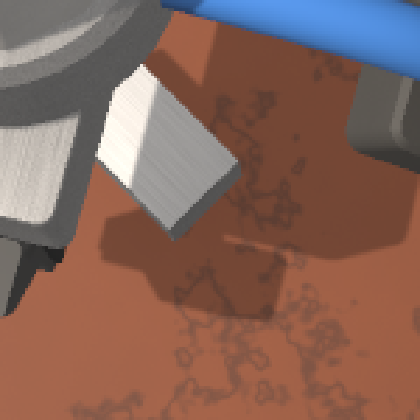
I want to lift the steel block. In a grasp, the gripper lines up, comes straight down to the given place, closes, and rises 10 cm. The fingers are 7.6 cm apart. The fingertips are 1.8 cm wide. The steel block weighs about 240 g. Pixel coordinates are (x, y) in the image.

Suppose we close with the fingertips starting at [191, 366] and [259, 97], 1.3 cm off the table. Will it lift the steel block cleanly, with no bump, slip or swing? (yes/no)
no
